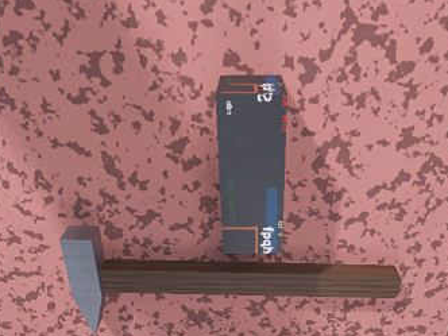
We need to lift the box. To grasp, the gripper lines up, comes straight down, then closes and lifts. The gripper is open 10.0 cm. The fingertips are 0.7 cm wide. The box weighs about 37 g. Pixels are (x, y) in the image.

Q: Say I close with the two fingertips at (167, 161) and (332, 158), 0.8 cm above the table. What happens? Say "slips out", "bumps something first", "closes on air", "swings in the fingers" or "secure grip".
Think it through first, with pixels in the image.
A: Way in: clear.
The fingers overlap it by 4.2 cm from their tips.
Width at the pads: 3.3 cm
Once gripped, the pads press on it head-on.
Weight: about 37 g
Center of mass: (251, 165), 0.3 cm horizontally from the middle of where it's gripped
The pads can hold that.
Answer: secure grip
